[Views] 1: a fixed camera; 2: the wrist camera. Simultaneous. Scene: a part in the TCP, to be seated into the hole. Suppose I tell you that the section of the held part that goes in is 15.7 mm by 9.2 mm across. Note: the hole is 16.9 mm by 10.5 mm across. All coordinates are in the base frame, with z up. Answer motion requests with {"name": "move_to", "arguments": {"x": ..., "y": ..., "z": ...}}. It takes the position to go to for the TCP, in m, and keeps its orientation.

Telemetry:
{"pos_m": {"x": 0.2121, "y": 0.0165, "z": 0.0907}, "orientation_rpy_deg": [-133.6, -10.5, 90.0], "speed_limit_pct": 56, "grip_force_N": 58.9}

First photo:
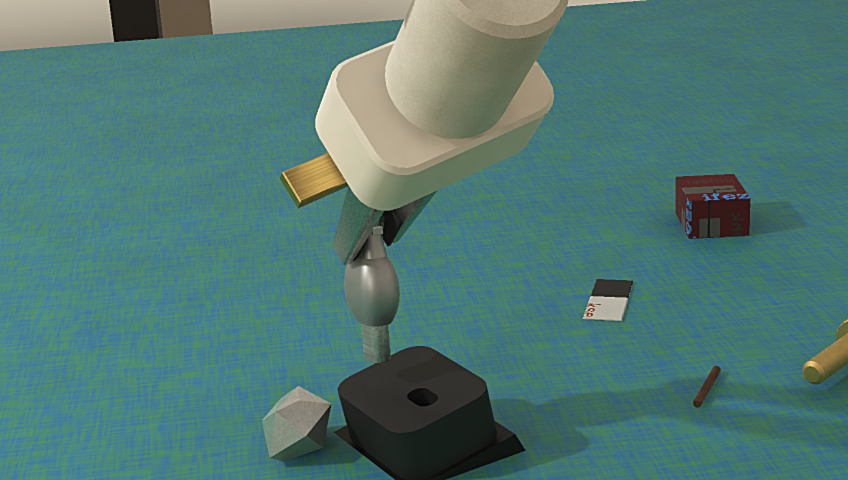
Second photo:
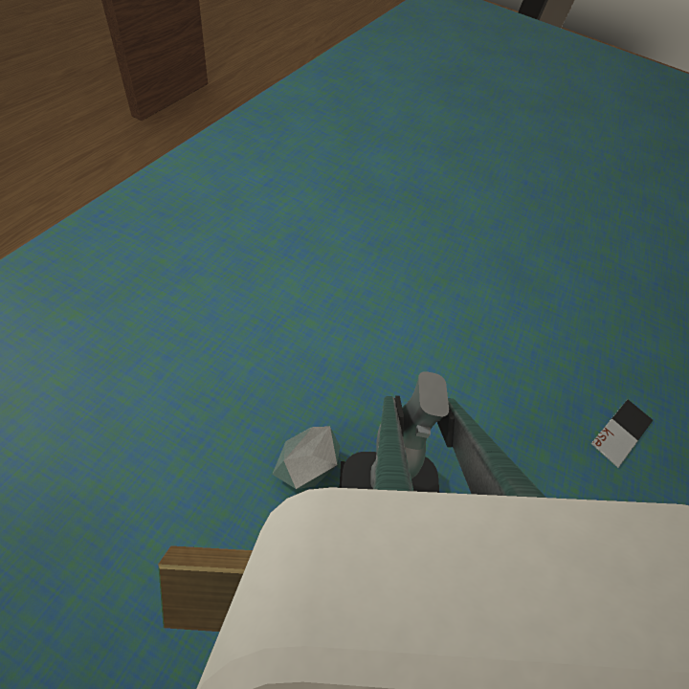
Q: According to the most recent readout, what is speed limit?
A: 56%
